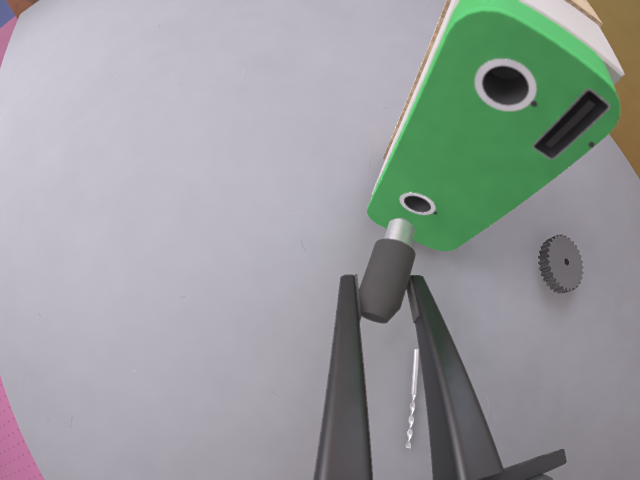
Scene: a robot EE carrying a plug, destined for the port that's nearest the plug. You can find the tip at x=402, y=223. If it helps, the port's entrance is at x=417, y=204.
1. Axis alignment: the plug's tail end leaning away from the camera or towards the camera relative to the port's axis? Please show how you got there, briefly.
Tip at x=402, y=223
30 mm back along its center line: x=384, y=283
If it were straight, that would be at x=380, y=284
The difference has a component of 1.7 px towards the camera
At about 0.64 px/mm, that's 1.7 / 0.64 = 2.7 mm
Its tail end leans asin(2.7 / 30) = 5° that way, so its tip points away from the camera
Answer: towards
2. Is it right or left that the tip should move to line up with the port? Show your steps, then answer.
Tip at x=402, y=223, port at x=417, y=204
Gap along the axis ≈ 9.8 mm
Pushed straight in, it lands at x=408, y=206
Its miss has a component of 7.4 px left
Scale that way ≈ 2.16 px/mm
Offset = 7.4 / 2.16 = 3.4 mm
Answer: right
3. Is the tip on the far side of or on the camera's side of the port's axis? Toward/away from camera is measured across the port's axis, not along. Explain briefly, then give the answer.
Tip at x=402, y=223, port at x=417, y=204
Gap along the axis ≈ 9.8 mm
Pushed straight in, it lands at x=408, y=206
Its miss has a component of 4.5 px away from the camera
Scale that way ≈ 1.12 px/mm
Offset = 4.5 / 1.12 = 4.0 mm
Answer: far side
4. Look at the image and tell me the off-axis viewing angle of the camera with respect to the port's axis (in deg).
59
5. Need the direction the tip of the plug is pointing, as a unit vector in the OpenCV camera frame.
[0.37, -0.84, 0.41]
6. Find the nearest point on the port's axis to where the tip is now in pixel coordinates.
x=411, y=222
